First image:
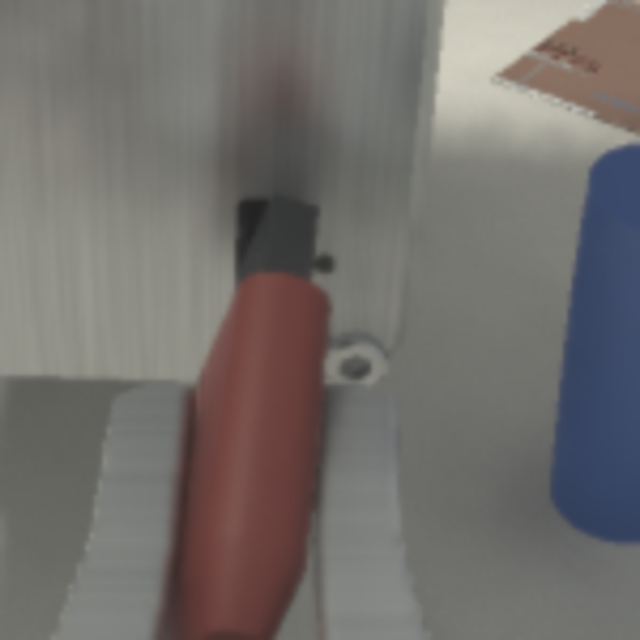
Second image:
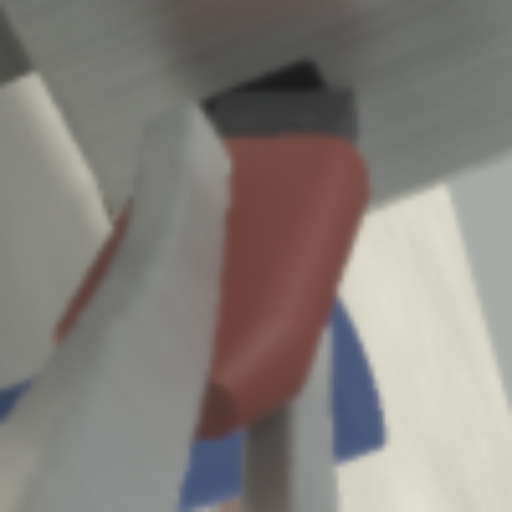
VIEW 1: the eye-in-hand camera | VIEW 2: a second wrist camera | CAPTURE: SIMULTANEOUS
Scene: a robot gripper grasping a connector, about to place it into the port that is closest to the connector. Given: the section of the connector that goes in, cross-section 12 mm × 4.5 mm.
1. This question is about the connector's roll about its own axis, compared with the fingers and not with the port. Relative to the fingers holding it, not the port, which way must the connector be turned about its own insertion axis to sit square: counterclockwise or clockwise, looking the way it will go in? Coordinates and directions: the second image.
Counterclockwise

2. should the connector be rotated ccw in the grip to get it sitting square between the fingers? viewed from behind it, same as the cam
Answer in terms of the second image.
yes

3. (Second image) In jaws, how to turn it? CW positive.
-19°

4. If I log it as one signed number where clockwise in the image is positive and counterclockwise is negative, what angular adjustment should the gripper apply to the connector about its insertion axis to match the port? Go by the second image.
-17°

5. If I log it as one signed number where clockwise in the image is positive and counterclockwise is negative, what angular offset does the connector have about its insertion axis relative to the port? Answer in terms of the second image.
17°

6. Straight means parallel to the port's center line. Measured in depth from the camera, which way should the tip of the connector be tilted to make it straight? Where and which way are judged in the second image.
Away from the camera

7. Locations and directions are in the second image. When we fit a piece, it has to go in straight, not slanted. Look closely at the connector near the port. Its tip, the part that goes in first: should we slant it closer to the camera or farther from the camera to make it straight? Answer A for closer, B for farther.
B

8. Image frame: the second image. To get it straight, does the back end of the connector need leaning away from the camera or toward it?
Toward the camera

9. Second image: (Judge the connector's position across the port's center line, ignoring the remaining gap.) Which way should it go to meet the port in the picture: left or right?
Left

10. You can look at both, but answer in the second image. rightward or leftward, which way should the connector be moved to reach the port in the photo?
leftward

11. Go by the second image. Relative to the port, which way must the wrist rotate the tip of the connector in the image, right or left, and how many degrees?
Left, 11 degrees
